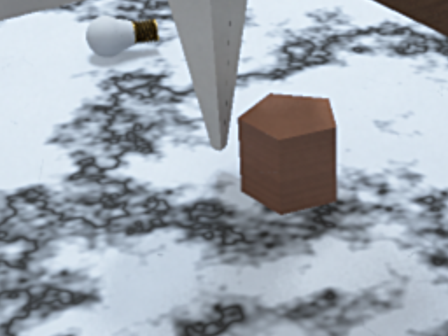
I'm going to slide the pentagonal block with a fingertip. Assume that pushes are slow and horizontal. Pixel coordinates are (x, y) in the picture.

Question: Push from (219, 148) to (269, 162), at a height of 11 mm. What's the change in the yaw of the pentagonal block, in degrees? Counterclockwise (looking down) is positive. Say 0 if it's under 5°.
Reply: 0
